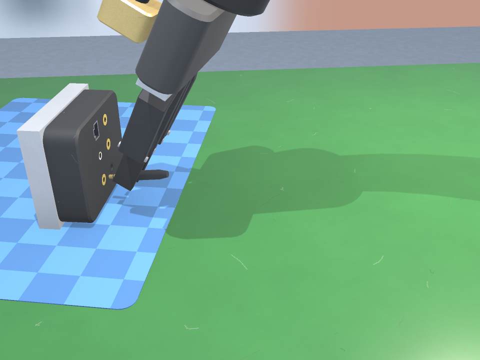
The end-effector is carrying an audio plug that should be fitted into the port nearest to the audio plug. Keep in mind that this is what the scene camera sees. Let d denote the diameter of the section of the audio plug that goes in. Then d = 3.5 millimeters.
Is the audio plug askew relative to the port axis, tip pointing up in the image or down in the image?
down
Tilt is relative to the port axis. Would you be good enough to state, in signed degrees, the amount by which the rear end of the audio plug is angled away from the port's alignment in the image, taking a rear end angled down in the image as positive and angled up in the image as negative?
-4°
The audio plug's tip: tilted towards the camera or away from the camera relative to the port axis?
away
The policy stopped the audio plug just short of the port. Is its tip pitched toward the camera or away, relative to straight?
Its tip is pitched away from the camera.
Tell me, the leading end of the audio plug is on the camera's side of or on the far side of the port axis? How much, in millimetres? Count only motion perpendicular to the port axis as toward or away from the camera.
Can't tell exactly from this view: probably between 4.0 mm to the camera's side and 7.0 mm to the far side. I'd look again from closer, or from another side.
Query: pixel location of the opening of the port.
(103, 179)
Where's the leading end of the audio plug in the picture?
(109, 176)
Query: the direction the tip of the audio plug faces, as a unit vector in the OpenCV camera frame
[-0.96, 0.04, 0.29]
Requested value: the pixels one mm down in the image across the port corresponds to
1.2
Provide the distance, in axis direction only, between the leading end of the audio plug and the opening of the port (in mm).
3.2 mm
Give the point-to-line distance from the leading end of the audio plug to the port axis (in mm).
4.6 mm
